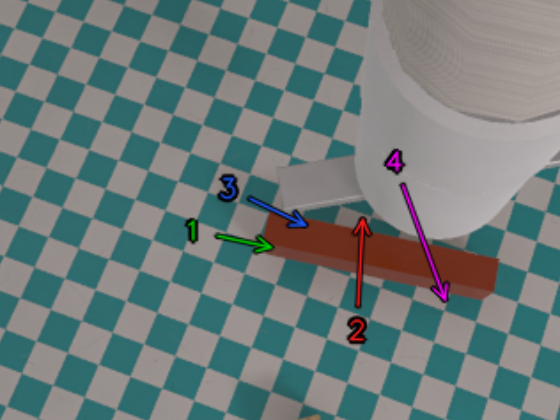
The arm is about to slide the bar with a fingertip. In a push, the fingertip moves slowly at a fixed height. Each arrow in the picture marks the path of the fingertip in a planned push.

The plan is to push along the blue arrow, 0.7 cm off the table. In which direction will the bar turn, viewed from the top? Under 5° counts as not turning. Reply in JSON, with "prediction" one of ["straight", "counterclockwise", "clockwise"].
{"prediction": "straight"}
